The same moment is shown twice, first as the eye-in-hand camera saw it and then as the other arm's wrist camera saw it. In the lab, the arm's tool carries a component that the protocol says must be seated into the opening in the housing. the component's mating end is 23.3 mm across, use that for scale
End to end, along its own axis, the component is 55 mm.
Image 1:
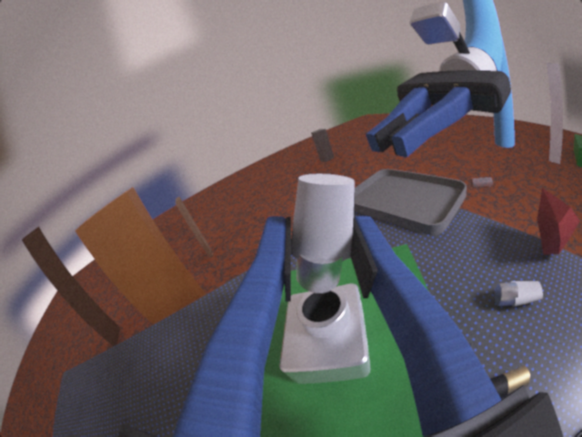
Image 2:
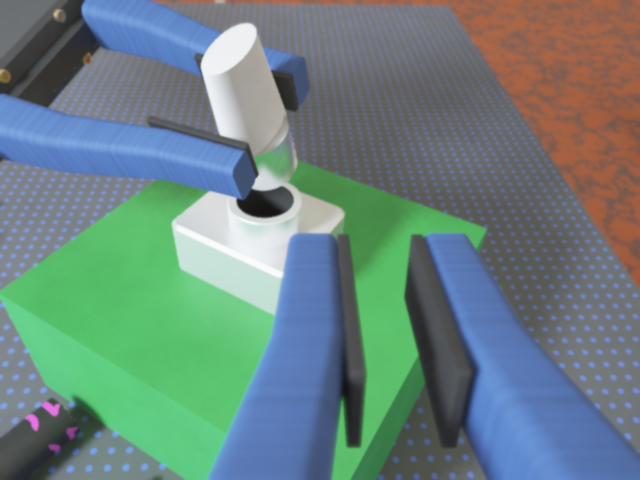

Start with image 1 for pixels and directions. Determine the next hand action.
Tilt the component's top 19.1° left and 5.0° away from the camera, pivoting on its tip. Move the component 4.3 mm left and 2.7 mm toward the camera. Then guide it straight in.
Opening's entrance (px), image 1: x=321, y=305
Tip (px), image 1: x=317, y=277
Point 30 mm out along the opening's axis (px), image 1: x=305, y=271
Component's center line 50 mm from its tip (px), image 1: x=325, y=191
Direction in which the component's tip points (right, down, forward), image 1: [0.00, 0.86, 0.51]
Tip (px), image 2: x=267, y=166
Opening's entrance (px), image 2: x=265, y=199
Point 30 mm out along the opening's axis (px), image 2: x=263, y=135
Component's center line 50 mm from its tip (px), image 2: x=233, y=63
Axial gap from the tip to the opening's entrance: 19.8 mm
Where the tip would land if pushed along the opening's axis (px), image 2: x=268, y=207
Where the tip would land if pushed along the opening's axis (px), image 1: x=326, y=299

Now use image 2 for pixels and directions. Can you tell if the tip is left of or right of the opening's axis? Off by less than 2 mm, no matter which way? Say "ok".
ok

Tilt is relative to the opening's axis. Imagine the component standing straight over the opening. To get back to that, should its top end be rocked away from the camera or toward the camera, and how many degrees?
Away from the camera, 16.8 degrees.

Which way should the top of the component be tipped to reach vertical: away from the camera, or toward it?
away
